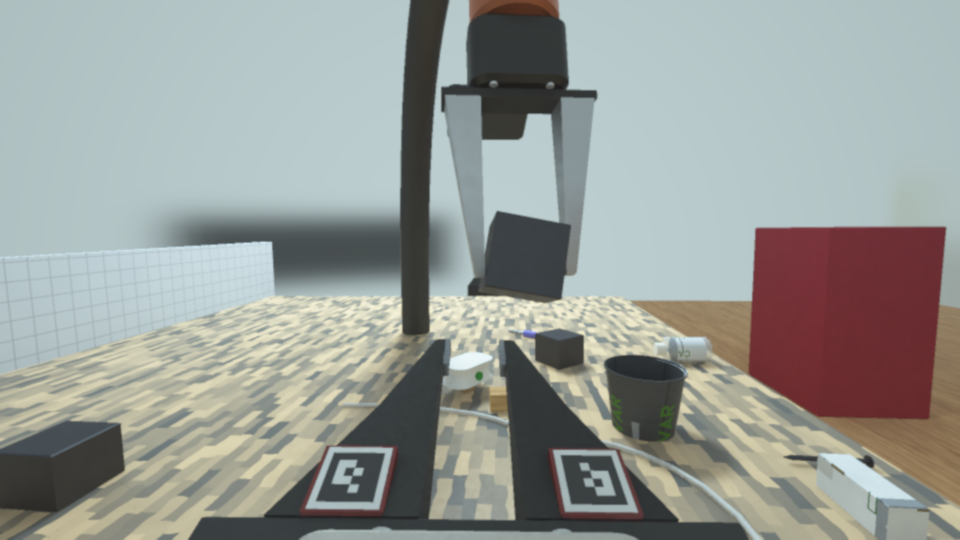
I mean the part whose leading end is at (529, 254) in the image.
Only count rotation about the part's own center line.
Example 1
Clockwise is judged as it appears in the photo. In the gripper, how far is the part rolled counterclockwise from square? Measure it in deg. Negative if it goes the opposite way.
-11.6
